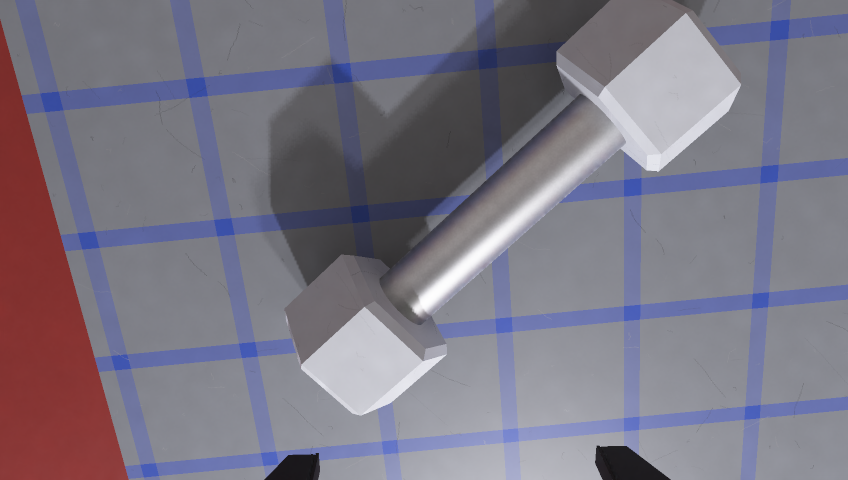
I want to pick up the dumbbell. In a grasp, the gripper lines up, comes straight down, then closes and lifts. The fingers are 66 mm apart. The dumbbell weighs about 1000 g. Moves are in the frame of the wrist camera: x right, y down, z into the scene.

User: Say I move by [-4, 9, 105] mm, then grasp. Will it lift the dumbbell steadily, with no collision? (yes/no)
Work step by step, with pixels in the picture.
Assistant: Open fingertips: [352, 392] and [514, 388]
Their height above the table: 24 mm
Way in: clear.
The fingers overlap it by 18 mm from their tips.
They meet a corner or a slope.
That's too steep for friction to hold.
Answer: no
